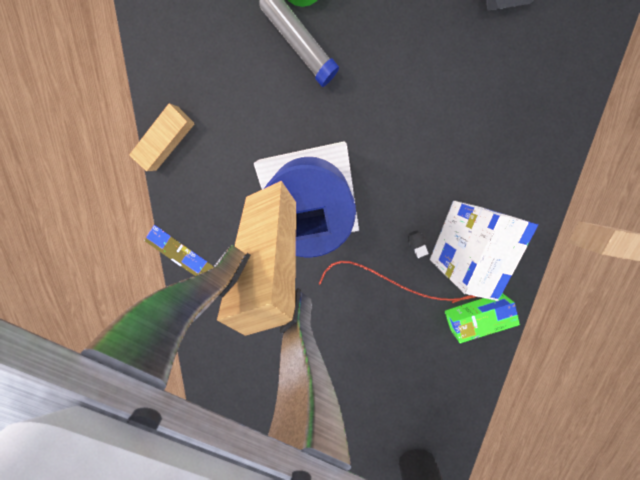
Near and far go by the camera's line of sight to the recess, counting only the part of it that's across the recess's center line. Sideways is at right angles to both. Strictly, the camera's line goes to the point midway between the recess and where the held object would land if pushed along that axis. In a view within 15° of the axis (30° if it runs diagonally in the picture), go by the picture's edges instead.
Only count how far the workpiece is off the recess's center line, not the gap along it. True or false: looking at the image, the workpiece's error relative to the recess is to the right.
False
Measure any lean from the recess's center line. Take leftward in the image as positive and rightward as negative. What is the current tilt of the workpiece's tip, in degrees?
10°
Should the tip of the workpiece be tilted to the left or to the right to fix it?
The tip should be tilted to the right.
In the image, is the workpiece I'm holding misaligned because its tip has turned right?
No
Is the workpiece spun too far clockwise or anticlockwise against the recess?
anticlockwise
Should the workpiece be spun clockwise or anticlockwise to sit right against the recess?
clockwise
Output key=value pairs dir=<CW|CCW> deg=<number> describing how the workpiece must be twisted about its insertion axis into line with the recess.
dir=CW deg=14
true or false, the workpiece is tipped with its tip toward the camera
true
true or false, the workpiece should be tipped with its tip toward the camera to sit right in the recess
false
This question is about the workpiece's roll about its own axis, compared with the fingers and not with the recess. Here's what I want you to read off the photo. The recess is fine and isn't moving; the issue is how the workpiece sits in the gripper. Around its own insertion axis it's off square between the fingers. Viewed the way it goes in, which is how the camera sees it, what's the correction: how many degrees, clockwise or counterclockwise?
25 degrees counterclockwise
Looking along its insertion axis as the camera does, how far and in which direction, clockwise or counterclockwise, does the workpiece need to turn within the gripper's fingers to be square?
It needs to turn 25° counterclockwise in the fingers.
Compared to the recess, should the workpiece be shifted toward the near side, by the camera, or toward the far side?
Toward the far side, 14.0 mm.
